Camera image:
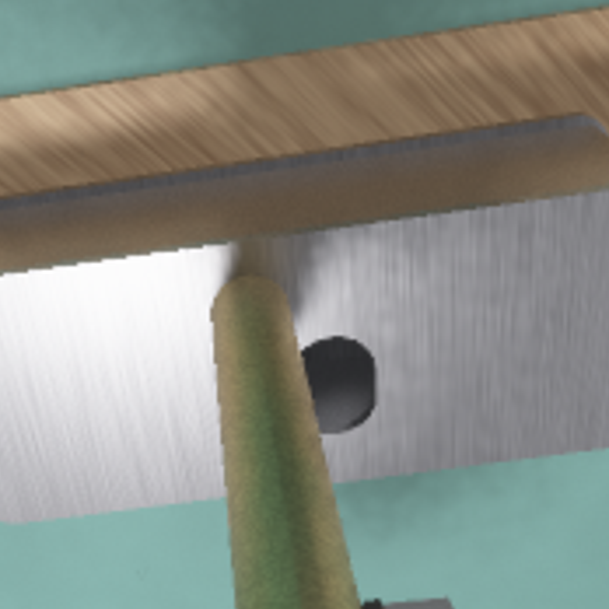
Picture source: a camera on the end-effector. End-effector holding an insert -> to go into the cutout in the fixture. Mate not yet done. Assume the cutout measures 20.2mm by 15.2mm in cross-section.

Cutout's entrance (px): [333, 387]
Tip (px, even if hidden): [250, 322]
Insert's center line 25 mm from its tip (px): [263, 399]
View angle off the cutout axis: 32 degrees
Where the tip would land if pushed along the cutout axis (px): [250, 322]
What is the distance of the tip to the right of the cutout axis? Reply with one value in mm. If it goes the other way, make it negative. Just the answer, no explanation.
-11
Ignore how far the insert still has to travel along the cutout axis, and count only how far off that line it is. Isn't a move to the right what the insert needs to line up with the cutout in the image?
Yes
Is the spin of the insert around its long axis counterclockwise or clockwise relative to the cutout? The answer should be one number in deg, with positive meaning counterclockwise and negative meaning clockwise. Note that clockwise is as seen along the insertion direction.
-1
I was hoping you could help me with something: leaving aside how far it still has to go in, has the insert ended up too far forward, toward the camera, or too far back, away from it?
forward
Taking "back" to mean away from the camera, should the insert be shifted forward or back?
back
